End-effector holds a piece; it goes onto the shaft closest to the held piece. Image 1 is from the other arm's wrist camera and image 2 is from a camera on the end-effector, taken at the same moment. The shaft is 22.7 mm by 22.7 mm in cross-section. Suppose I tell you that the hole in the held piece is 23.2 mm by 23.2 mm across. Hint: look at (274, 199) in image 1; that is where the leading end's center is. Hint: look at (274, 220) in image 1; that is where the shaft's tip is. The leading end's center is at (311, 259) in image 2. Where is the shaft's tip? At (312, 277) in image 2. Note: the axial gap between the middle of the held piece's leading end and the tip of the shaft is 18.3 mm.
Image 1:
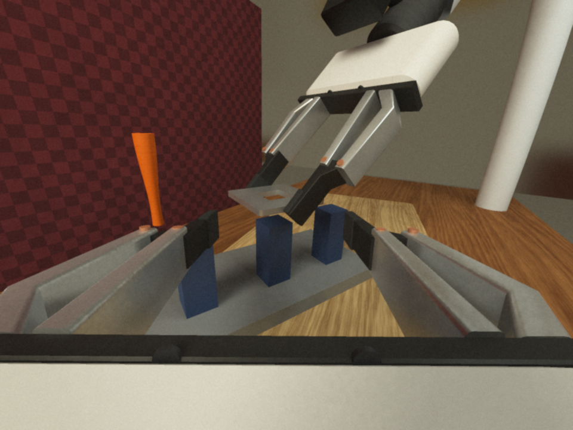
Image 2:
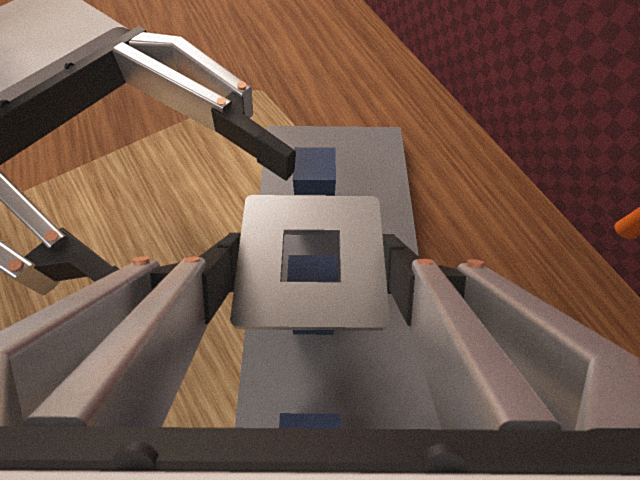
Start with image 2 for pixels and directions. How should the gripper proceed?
It's lined up and straight, so slide it straight on.
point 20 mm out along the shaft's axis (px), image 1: (274, 197)
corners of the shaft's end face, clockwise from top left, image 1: (255, 218), (278, 214), (292, 222), (269, 228)
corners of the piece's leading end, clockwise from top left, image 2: (247, 200), (377, 202), (388, 330), (231, 329)
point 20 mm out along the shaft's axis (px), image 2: (311, 257)
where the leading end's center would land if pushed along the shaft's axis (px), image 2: (311, 277)
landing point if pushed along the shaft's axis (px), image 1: (274, 220)
